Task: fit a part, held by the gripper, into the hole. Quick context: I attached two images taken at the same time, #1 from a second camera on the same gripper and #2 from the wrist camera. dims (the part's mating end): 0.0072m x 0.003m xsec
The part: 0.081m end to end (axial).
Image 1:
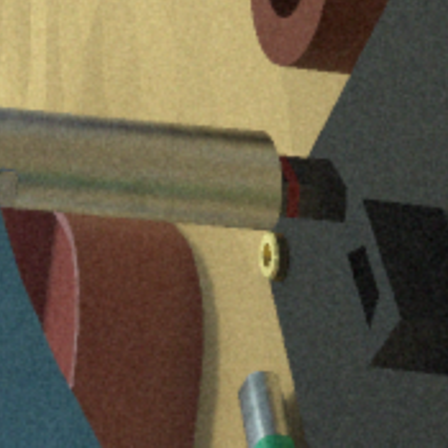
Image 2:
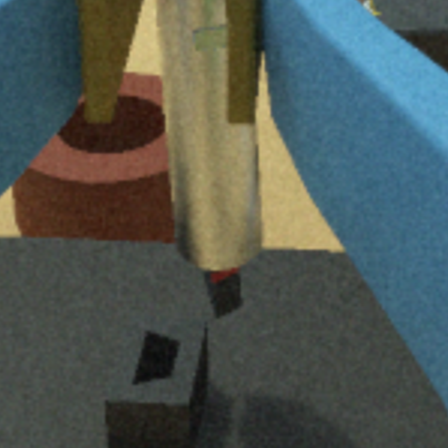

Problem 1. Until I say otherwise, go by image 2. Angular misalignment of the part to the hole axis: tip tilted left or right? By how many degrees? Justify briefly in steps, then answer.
Tip at (223, 296)
30 mm back along its center line: (205, 46)
If it were straight, that would be at (217, 46)
The difference has a component of 11.5 px left
At about 10.13 px/mm, that's 11.5 / 10.13 = 1.1 mm
Its rear end leans asin(1.1 / 30) = 2° that way, so its tip points right
=> Right, 2 degrees
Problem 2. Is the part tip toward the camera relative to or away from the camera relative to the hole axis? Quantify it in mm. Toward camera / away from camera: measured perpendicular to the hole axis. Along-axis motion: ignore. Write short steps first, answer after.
Image 2: tip at (223, 296), hole at (157, 358)
Image 1: tip at (336, 186), hole at (364, 280)
Let g be the gap along the axis, d the offset away from image 2's camera, and s the offset to the right in image 2
s ≈ 7.1 mm
In image 2 it looks 5.6 mm out along the axis: 0.77 g + 0.64 d - 0.02 s = 5.6
In image 1 it looks -8.5 mm across the axis (down is positive): -0.71 d - 0.71 s = -8.5
Solving: g = 3.4 mm, d = 4.9 mm
=> Away, 4.9 mm
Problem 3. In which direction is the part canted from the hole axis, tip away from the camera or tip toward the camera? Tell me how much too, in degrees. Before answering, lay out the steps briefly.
Tip at (223, 296)
30 mm back along its center line: (205, 46)
If it were straight, that would be at (217, 46)
The difference has a component of 0.6 px away from the camera
At about 4.8 px/mm, that's 0.6 / 4.8 = 0.1 mm
Its rear end leans asin(0.1 / 30) = 0° that way
=> 0 degrees
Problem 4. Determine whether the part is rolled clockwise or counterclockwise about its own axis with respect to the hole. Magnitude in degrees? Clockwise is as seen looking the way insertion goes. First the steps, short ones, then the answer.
Across its tip, its midline runs from (209, 299) to (237, 294)
Matched to the hole, that would run from (209, 296) to (237, 296)
So it's rolled about 18° counterclockwise
=> Counterclockwise, 18 degrees
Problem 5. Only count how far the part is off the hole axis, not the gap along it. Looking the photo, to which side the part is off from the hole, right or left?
Right
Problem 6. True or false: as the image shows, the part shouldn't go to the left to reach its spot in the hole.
False
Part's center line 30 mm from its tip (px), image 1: (36, 159)
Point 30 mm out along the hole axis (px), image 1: (64, 245)
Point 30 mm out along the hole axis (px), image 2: (145, 105)
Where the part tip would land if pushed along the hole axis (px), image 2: (224, 322)
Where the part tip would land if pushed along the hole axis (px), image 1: (370, 190)
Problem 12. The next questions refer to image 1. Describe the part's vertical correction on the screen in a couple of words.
Move it down
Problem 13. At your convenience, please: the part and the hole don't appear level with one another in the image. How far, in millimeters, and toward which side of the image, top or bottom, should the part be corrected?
Toward the bottom, 8.5 mm
